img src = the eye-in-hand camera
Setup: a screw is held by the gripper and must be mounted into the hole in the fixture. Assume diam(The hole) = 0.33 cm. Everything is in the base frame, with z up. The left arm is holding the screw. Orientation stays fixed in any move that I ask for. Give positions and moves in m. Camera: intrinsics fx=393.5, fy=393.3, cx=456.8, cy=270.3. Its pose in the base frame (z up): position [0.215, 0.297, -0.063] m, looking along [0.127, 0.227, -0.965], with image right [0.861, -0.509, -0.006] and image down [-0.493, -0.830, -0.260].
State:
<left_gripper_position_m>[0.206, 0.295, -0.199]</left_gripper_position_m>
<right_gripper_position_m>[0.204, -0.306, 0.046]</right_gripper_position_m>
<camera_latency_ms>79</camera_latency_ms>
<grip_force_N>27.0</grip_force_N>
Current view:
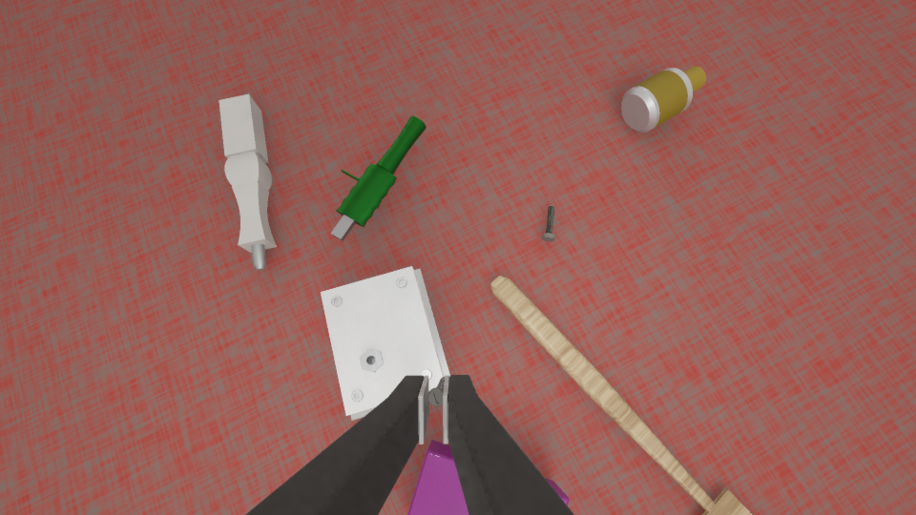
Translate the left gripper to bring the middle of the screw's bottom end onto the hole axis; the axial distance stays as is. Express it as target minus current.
[-0.019, 0.020, 0.000]
